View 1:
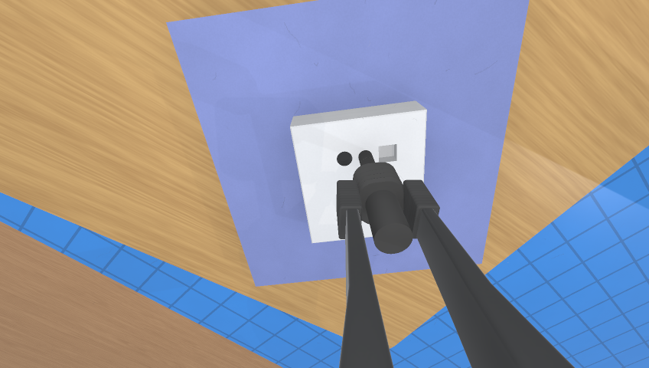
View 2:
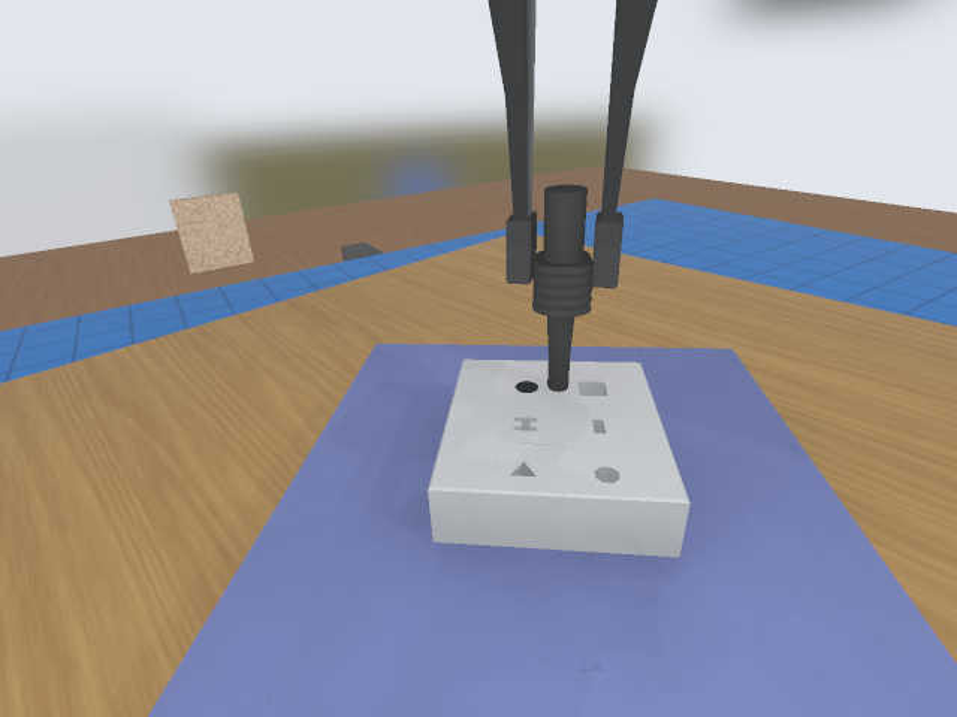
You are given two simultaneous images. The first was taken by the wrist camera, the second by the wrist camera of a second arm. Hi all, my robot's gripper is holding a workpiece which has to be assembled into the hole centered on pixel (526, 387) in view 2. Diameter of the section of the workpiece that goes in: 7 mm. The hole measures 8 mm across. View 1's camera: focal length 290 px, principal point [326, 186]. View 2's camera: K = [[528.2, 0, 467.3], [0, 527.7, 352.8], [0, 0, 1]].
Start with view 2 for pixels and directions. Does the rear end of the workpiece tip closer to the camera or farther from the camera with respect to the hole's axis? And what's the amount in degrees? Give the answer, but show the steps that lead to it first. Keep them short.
If it were straight, the workpiece would be seen about 59° from end-on
It's seen about 59° from end-on
Its rear end leans 59 - 59 = 0°
So: 0°
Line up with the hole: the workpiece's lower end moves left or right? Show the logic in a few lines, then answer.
Tip at [557, 386], hole at [526, 387]
Gap along the axis ≈ 0.4 mm
Pushed straight in, it lands at [557, 387]
Its miss has a component of 31.0 px right
Scale that way ≈ 2.97 px/mm
Offset = 31.0 / 2.97 = 10.4 mm
So: Left
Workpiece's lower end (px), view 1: [365, 156]
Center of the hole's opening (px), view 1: [344, 158]
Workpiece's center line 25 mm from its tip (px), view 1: [372, 179]
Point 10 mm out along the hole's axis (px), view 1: [346, 167]
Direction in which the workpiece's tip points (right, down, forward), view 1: [-0.01, -0.48, 0.88]
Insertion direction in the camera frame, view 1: [-0.01, -0.48, 0.88]
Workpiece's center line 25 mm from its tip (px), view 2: [560, 319]
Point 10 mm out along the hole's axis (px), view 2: [527, 361]
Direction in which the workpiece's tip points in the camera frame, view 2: [0.04, 0.89, 0.46]
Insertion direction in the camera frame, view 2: [0.04, 0.89, 0.46]
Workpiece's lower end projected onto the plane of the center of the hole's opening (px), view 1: [365, 156]
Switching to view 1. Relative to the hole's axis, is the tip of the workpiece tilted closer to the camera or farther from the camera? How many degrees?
0°
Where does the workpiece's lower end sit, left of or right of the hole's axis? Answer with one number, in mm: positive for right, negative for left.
10.4
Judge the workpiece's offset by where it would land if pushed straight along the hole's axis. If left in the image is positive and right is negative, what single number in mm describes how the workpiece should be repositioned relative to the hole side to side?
+10.4 mm
